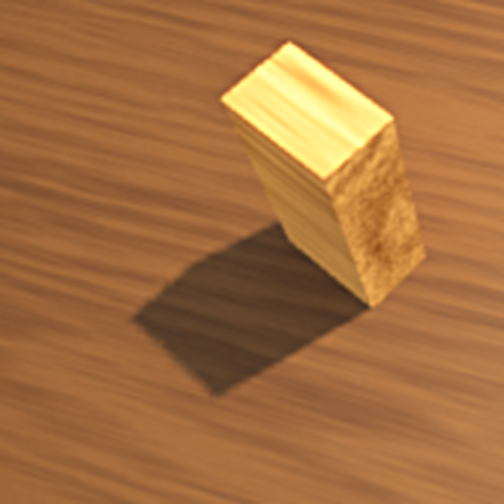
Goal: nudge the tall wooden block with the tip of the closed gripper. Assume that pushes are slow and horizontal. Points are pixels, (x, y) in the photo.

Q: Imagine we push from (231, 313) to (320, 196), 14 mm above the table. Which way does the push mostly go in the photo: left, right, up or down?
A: up

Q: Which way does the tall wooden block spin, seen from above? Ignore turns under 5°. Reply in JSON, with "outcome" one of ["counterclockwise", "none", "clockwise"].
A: {"outcome": "clockwise"}
